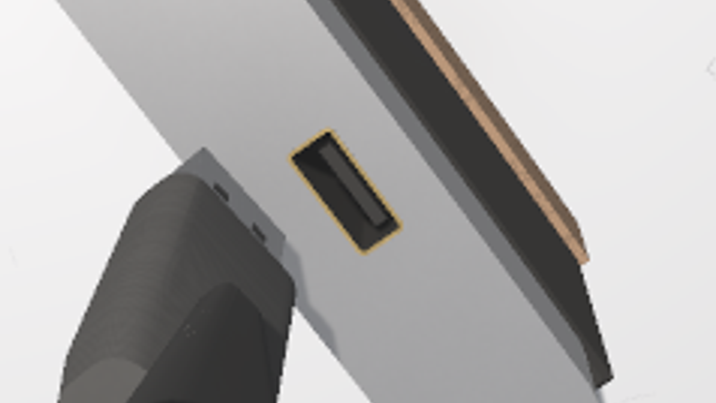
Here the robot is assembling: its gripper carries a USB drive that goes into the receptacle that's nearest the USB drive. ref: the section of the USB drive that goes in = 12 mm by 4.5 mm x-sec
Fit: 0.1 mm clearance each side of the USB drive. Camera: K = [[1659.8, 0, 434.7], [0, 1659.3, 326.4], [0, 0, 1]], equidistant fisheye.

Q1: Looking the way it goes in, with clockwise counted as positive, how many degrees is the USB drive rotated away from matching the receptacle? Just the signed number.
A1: -4
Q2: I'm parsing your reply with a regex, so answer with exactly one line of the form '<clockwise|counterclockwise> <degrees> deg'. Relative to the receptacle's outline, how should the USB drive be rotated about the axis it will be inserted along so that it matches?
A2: clockwise 4 deg
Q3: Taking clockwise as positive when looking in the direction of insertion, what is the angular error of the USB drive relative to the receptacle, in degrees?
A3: -4°
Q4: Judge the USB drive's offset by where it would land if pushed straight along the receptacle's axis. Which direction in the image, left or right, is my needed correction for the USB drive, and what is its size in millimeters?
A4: Right, 10.9 mm
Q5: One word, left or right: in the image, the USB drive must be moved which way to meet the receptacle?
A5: right
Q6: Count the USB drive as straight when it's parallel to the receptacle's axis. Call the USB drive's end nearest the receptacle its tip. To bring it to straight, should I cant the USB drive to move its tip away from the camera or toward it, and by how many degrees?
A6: Tip away from the camera, 4°
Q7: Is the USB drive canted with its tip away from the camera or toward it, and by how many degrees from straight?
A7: Tip toward the camera, 4°
